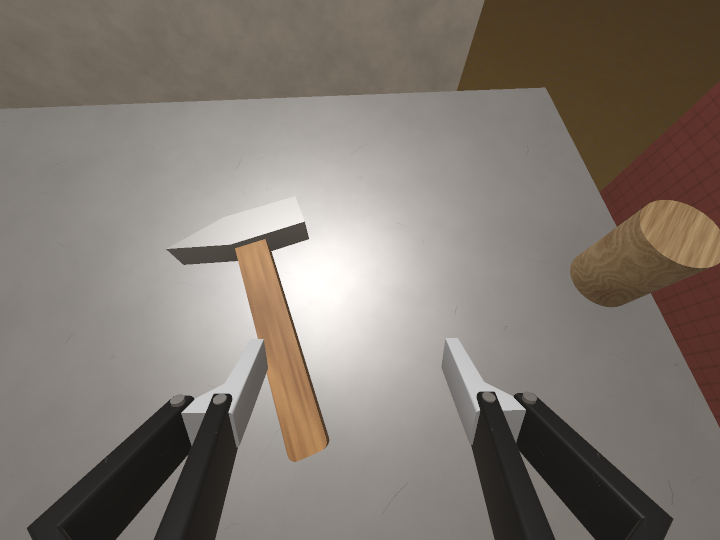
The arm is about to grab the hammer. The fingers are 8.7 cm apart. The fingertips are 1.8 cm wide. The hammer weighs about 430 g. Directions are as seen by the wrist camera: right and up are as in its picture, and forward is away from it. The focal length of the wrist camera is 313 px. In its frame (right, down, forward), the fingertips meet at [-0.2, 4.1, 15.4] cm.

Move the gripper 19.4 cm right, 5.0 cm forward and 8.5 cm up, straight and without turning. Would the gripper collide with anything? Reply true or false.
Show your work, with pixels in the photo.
Path of the gripper's tip: [355, 353] to [655, 201]
Height above the table: 6.5 cm to 6.0 cm
After 13.4 cm, a finger hits the cylinder at [647, 238].
Answer: true

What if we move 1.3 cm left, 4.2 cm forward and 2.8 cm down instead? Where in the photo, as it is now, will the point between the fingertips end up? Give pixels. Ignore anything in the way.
[335, 381]

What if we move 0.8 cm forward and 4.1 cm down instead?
[355, 429]
